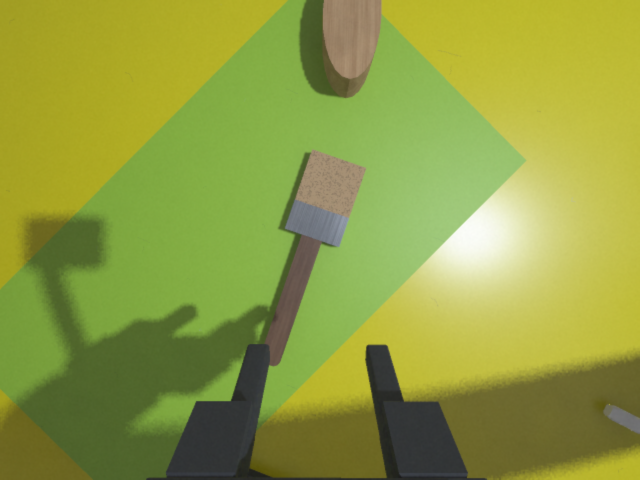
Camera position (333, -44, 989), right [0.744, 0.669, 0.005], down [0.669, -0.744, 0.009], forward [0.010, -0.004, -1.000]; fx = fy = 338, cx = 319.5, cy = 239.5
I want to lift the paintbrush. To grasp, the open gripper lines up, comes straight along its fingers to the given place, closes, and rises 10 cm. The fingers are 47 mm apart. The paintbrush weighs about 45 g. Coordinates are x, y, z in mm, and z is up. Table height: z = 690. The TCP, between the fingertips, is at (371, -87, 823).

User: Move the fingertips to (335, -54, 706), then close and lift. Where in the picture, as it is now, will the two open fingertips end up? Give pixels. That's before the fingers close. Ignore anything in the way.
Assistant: (284, 246) and (340, 247)

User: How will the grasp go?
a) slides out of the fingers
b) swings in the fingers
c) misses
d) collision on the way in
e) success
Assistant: c
